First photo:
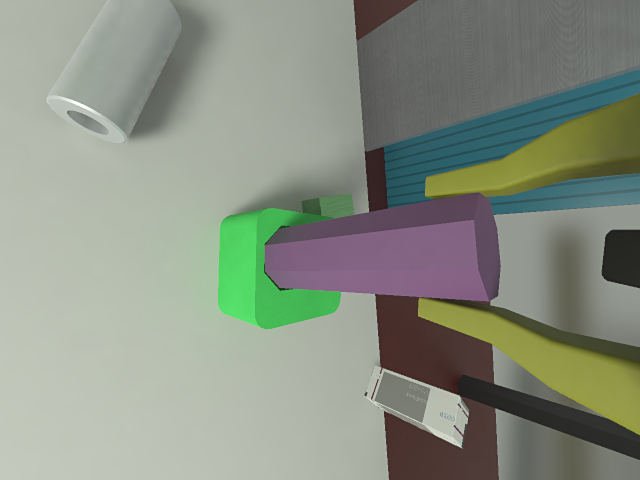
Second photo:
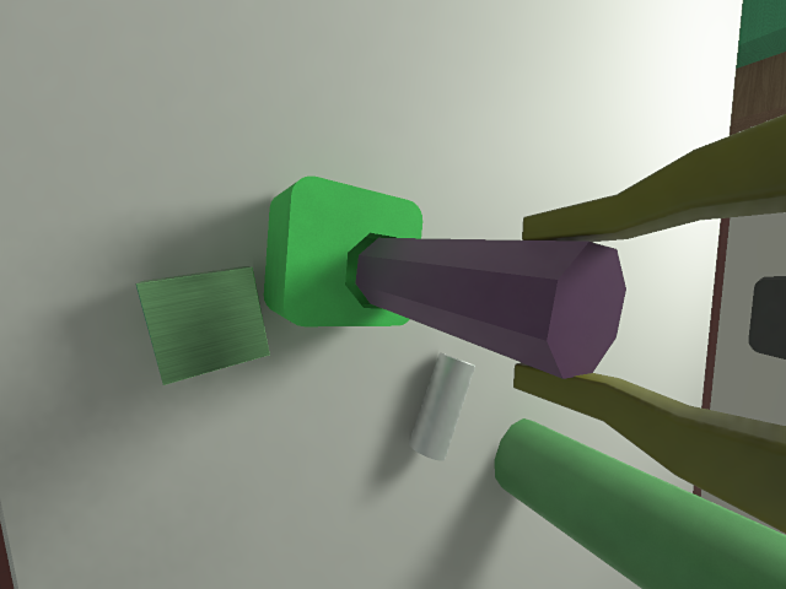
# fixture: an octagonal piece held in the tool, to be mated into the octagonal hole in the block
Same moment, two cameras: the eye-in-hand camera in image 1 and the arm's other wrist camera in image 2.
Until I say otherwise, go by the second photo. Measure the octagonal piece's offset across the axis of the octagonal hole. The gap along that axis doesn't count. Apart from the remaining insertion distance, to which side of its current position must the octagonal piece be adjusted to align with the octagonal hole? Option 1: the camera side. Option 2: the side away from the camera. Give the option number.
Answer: 1
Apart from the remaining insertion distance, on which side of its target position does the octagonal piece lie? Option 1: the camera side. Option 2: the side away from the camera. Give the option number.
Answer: 2
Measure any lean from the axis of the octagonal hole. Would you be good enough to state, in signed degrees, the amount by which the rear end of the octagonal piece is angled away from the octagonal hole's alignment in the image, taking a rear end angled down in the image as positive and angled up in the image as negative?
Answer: +4°
